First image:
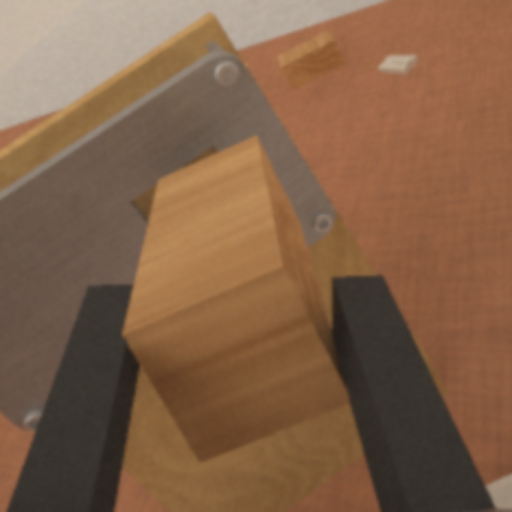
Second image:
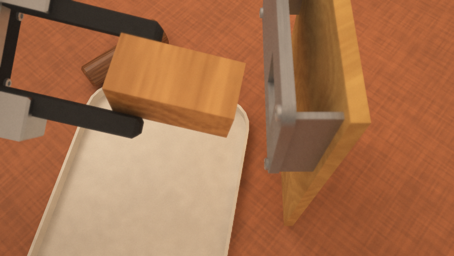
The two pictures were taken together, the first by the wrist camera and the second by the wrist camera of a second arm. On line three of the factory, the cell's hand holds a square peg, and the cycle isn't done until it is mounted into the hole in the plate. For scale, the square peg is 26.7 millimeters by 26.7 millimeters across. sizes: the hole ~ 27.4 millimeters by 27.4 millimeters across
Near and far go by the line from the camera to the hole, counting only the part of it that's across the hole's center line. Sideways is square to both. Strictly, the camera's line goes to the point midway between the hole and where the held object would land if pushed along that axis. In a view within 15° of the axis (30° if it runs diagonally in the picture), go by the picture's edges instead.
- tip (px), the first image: [230, 202]
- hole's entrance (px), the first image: [197, 208]
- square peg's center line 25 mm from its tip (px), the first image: [233, 259]
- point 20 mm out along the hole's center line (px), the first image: [213, 249]
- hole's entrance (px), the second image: [271, 91]
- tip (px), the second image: [235, 102]
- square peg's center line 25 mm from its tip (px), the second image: [182, 89]
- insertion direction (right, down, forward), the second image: [1.00, 0.00, -0.01]
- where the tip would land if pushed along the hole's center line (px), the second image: [273, 102]
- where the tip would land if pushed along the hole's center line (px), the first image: [215, 172]
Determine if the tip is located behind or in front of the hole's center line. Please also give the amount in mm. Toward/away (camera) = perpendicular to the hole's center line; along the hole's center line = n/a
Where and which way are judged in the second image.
10.6 mm in front
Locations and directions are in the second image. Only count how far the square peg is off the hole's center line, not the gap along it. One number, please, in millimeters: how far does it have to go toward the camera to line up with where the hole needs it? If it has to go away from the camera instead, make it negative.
-10.6 mm
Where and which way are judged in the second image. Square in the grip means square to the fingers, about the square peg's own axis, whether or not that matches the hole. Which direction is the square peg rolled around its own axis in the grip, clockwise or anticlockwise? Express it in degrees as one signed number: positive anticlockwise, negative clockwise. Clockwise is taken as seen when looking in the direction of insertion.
24
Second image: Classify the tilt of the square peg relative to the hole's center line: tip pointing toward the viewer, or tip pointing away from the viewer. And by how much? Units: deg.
3 degrees away
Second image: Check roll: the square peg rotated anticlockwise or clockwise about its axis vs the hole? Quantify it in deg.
6 degrees clockwise
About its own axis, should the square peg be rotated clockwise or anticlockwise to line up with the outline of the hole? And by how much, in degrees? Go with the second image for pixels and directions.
6 degrees anticlockwise
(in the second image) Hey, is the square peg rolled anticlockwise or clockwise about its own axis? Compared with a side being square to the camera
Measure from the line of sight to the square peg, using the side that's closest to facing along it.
anticlockwise
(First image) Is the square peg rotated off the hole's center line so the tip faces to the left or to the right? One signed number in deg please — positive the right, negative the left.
11
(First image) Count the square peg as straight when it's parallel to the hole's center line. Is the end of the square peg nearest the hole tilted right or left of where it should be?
right
